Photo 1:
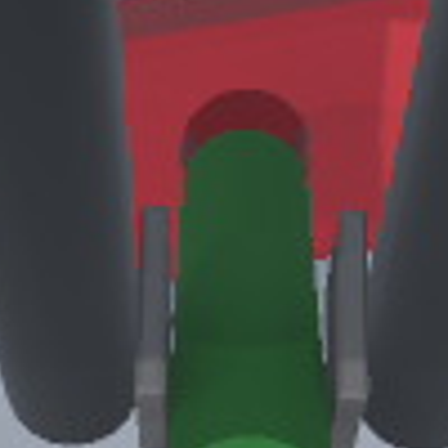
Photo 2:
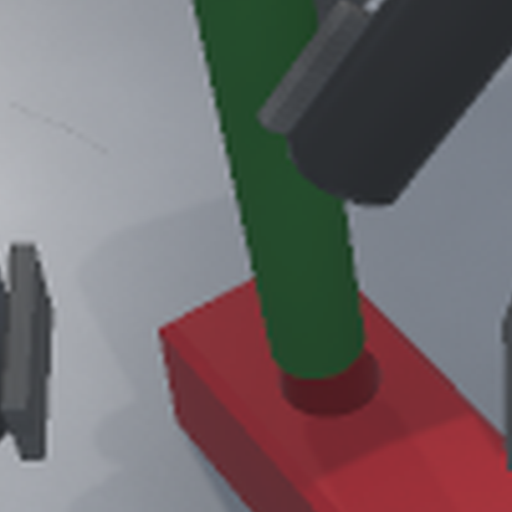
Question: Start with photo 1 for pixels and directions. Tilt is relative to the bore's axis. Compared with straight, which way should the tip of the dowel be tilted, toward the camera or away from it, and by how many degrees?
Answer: Away from the camera, 4°
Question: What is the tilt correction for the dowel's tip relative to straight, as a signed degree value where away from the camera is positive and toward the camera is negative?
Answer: +4°
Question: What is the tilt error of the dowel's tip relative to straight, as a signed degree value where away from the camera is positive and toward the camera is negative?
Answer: -4°
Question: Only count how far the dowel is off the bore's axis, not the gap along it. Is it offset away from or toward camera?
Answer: Away
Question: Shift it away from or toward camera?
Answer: Toward
